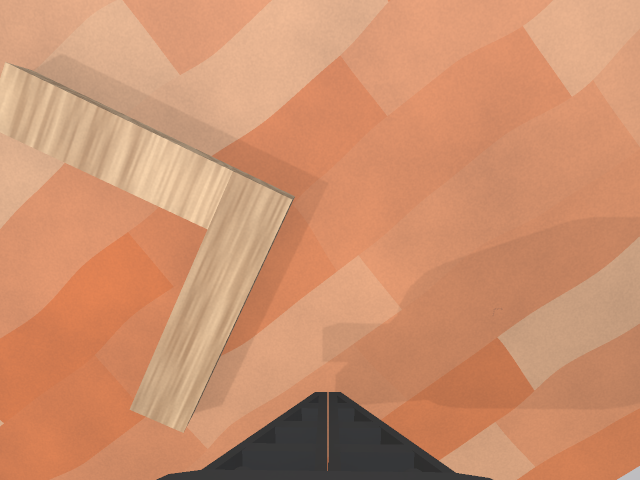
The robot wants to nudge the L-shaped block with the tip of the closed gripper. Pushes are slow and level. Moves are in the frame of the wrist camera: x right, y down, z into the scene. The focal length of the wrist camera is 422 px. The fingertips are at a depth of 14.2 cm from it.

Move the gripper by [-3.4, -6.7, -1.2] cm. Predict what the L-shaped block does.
It slides, and turns counterclockwise by about 20° (seen from above).

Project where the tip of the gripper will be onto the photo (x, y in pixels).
[216, 205]

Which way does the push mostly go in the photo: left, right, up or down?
up

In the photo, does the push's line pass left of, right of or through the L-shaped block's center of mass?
Right of it
